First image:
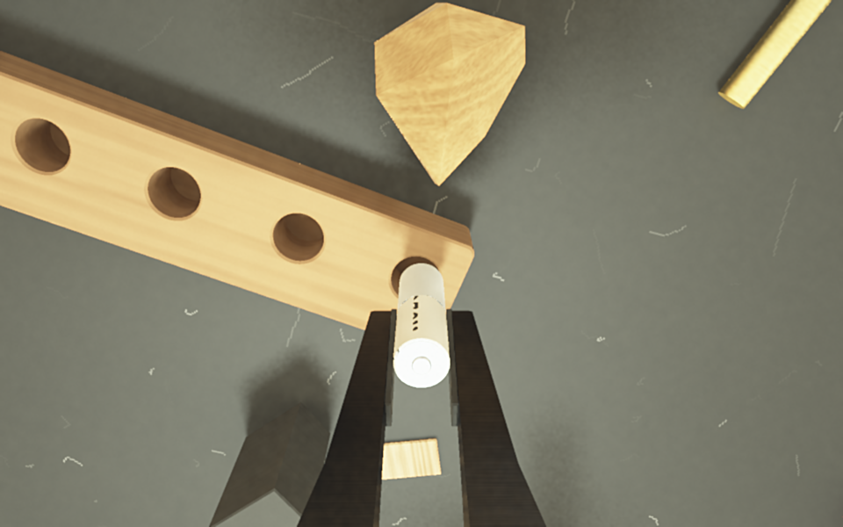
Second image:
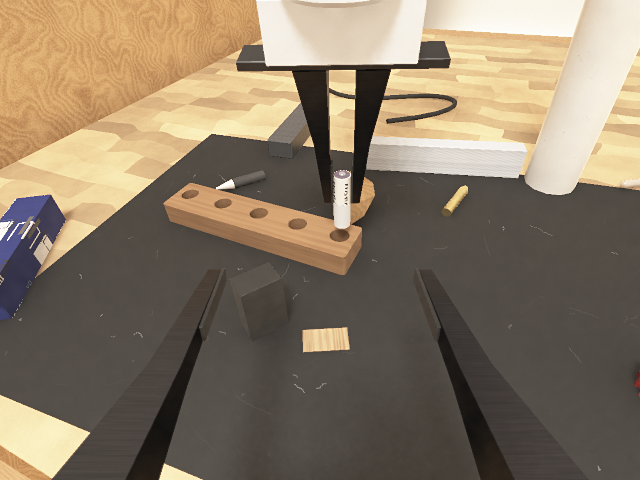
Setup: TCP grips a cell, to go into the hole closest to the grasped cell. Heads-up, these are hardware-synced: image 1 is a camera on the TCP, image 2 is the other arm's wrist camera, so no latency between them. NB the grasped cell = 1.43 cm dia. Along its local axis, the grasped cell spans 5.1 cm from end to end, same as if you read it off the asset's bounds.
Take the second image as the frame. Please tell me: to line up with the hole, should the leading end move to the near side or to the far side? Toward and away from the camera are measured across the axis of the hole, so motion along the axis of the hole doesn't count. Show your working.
The second image: leading end at (342, 223), hole at (339, 234)
The first image: leading end at (421, 283), hole at (415, 280)
Let g be the gap along the axis, d the offset away from the second image's camera, and s the offset to the right in the second image
s ≈ 2.1 mm
In the second image it looks 9.6 mm out along the axis: 0.76 g + 0.65 d = 9.6
In the first image it looks 0.9 mm out along the axis: 0.4 g - 0.91 d - 0.05 s = 0.9
Solving: g = 9.9 mm, d = 3.2 mm
So: near side
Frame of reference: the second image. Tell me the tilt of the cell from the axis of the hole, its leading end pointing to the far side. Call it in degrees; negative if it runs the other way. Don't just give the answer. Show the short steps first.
If it were straight, the cell would be seen about 51° from end-on
It's seen about 51° from end-on
Its rear end leans 51 - 51 = 0°
So: 0
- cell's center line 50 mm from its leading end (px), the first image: (421, 363)
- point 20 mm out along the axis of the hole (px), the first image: (415, 306)
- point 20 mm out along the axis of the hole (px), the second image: (339, 216)
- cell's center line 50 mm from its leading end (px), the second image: (342, 174)
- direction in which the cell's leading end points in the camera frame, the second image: [0.04, 0.75, 0.66]
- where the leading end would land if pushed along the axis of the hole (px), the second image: (342, 232)
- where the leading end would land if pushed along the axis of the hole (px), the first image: (421, 271)
